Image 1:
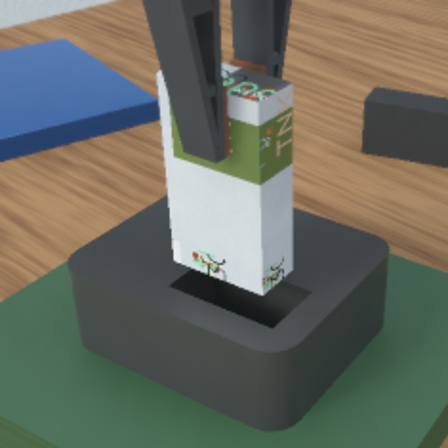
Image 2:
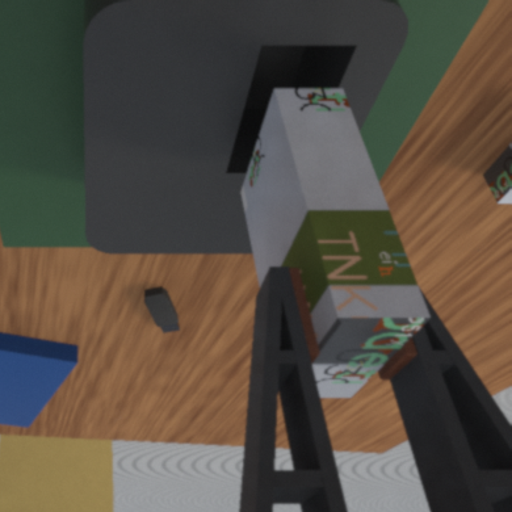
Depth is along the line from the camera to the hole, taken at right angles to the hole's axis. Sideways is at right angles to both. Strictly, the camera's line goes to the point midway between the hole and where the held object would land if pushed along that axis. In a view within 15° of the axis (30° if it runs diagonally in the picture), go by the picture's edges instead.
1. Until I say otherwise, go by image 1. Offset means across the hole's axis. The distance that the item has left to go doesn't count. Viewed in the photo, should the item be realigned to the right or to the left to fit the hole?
Right
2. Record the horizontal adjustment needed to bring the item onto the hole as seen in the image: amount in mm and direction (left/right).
2 mm right
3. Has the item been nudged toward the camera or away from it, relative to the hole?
Away from it
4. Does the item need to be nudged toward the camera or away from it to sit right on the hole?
Toward it
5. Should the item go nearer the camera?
Yes
